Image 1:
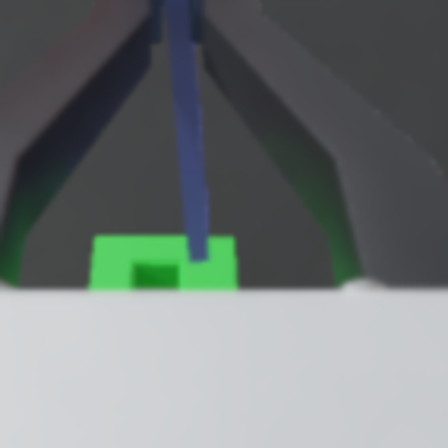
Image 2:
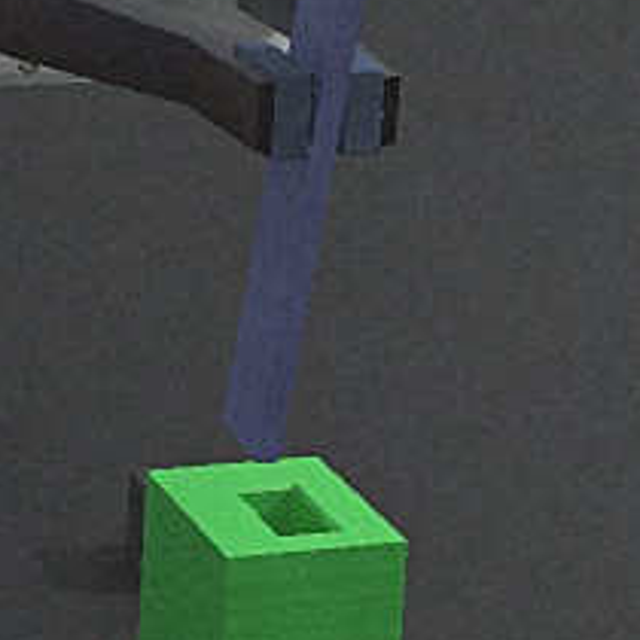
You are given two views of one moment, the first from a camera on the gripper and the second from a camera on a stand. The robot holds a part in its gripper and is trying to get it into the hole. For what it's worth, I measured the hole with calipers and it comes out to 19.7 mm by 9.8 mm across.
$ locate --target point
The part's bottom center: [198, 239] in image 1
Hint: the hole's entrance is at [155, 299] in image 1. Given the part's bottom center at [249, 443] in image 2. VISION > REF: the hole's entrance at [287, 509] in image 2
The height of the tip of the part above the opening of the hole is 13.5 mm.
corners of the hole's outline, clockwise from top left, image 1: [134, 261], [179, 261], [179, 341], [129, 341]
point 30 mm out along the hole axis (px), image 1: [154, 194]
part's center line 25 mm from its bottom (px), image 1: [190, 137]
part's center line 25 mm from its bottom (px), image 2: [275, 301]
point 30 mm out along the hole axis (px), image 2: [296, 333]
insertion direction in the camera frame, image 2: [-0.04, 0.98, 0.18]
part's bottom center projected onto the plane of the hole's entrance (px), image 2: [245, 522]
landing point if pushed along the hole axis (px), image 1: [197, 284]

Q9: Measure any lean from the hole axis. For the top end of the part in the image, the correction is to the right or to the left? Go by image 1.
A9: right

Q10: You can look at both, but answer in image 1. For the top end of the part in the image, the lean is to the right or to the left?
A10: left

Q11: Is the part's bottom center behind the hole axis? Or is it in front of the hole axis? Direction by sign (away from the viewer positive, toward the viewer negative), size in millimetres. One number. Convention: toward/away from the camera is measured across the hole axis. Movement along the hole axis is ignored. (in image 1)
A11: 3.8

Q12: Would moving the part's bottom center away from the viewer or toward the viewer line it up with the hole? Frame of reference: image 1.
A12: toward

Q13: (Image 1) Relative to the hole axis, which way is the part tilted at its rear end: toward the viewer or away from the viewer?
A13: away

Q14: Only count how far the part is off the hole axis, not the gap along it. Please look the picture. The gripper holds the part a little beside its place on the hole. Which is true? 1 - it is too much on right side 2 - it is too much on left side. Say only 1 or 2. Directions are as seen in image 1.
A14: 1

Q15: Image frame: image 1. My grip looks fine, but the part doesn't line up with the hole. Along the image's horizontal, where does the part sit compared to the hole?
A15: To the right of it.
